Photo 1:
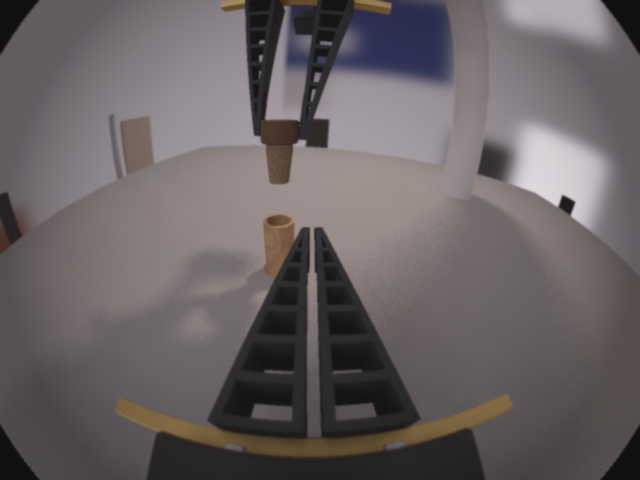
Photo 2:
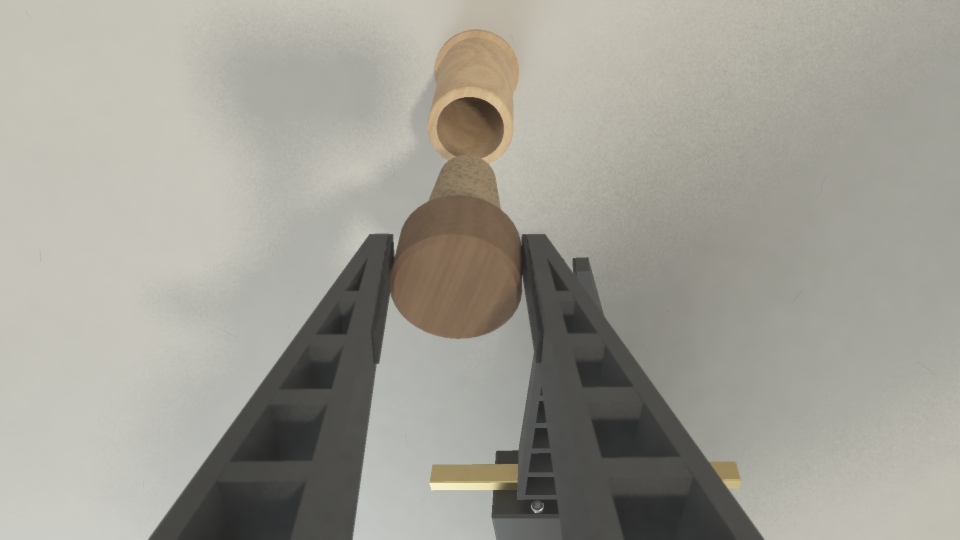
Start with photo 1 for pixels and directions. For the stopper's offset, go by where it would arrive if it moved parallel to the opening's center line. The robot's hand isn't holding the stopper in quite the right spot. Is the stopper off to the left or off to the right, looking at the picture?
It's off to the right.

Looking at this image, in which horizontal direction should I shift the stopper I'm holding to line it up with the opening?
To the left.
